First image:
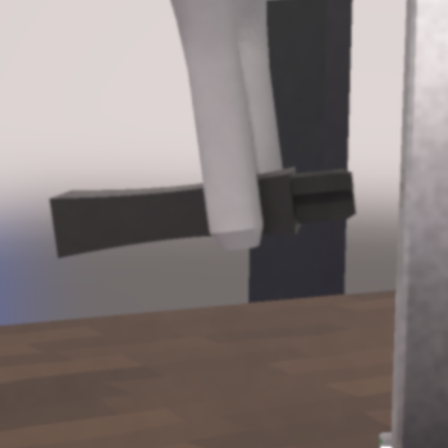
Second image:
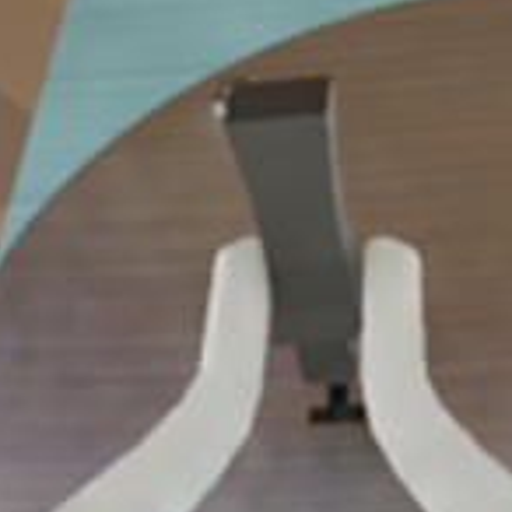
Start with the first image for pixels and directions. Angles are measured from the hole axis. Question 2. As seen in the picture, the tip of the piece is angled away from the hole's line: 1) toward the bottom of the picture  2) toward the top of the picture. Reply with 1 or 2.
2
